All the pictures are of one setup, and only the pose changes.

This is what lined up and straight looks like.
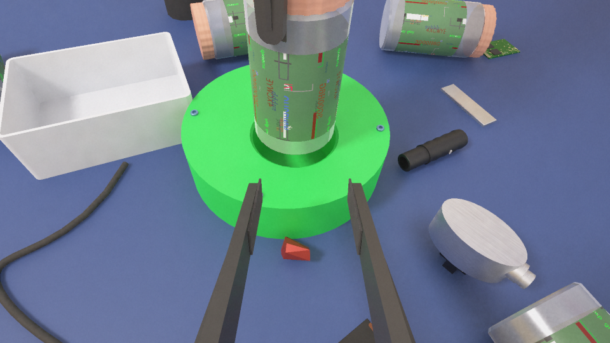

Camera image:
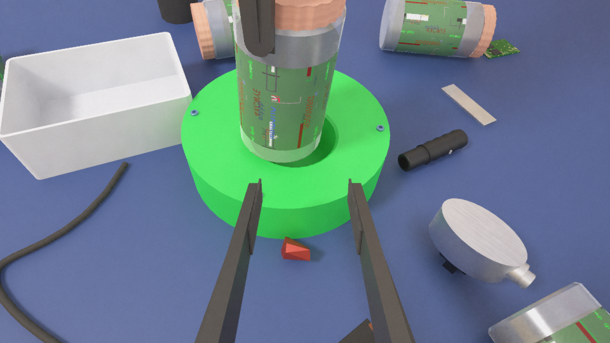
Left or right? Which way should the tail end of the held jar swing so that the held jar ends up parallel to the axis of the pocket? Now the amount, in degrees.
left, 3°
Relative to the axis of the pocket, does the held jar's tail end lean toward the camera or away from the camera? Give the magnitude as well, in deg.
toward, 2°
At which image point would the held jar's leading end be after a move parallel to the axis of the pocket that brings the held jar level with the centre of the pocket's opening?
[281, 138]

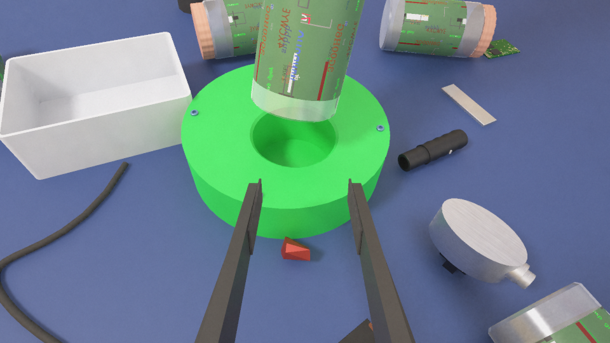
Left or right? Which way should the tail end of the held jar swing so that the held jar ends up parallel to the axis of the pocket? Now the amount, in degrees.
left, 9°
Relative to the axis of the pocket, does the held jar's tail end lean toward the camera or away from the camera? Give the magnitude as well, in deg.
away, 20°
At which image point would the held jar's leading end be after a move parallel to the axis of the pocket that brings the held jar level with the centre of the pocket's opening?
[292, 136]

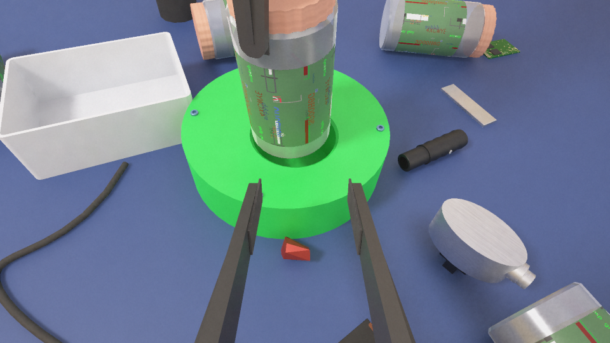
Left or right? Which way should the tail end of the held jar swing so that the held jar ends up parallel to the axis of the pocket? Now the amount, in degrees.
right, 3°
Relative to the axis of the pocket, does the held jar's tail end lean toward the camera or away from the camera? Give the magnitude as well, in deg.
toward, 4°
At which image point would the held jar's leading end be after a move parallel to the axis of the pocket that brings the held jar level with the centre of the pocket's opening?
[290, 131]

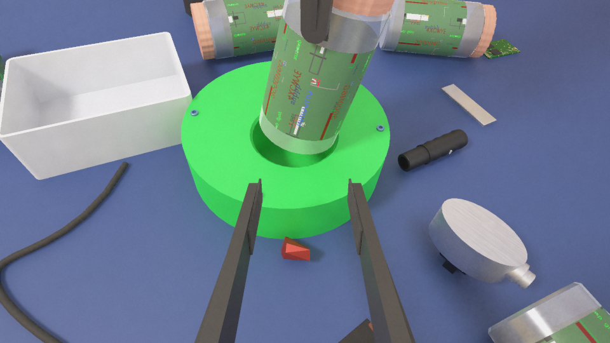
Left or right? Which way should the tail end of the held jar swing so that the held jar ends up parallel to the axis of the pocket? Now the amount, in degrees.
left, 12°
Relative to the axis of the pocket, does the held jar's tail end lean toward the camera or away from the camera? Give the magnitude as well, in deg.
away, 4°
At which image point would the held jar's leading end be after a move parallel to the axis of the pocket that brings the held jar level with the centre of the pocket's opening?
[297, 133]

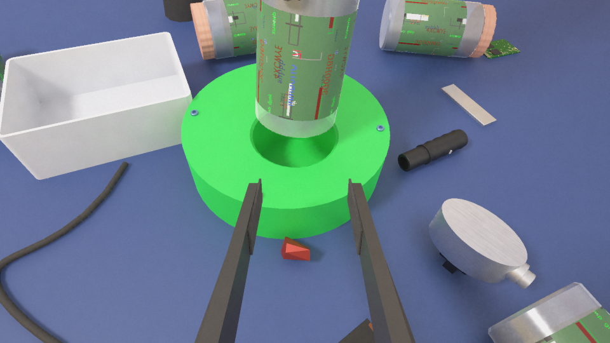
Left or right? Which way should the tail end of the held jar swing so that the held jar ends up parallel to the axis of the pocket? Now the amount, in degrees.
left, 4°
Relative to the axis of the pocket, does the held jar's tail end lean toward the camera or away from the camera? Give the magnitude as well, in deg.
away, 9°
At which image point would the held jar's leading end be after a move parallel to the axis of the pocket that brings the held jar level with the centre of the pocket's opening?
[295, 129]

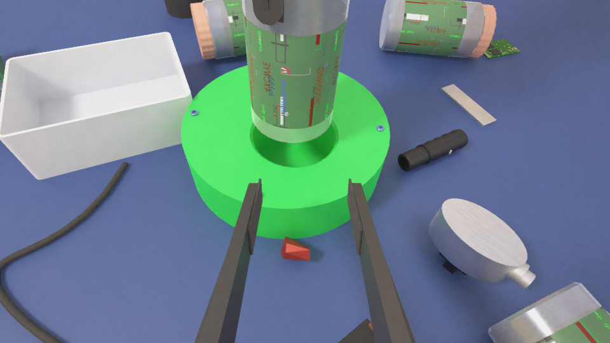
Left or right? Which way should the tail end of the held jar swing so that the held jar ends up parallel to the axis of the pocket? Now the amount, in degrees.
0°
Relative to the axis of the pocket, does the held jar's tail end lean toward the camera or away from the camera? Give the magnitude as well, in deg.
away, 1°
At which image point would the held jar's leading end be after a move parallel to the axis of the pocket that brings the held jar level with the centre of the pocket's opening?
[291, 129]

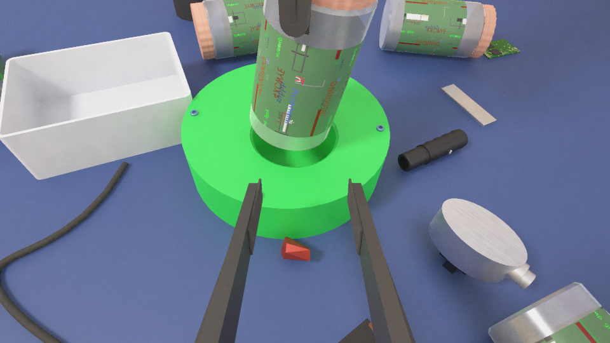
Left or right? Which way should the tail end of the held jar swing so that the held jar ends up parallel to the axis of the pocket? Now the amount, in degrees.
left, 10°
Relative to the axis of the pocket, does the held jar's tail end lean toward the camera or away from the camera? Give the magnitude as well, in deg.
0°
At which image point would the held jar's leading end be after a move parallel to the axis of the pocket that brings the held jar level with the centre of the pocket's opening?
[289, 134]
